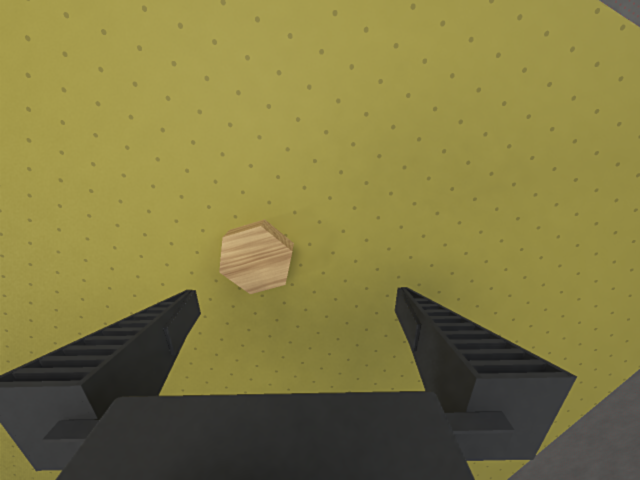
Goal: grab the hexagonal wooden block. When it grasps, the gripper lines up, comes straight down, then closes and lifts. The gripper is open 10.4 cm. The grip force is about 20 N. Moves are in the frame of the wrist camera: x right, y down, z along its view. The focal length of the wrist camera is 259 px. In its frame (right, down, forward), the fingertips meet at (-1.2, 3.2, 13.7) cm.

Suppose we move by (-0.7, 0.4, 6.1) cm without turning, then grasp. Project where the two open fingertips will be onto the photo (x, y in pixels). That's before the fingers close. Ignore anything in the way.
(226, 287) and (362, 286)

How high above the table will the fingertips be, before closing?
0.8 cm

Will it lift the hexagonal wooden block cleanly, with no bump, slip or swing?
No

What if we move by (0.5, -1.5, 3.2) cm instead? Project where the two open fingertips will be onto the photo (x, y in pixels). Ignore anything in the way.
(230, 267) and (389, 265)

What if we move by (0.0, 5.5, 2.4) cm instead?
(217, 381) and (384, 378)

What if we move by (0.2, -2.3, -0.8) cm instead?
(196, 259) and (404, 257)

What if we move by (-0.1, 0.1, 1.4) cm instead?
(207, 298) and (386, 296)

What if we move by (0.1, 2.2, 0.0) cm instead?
(201, 344) and (398, 341)

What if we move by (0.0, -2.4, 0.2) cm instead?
(200, 255) and (394, 253)
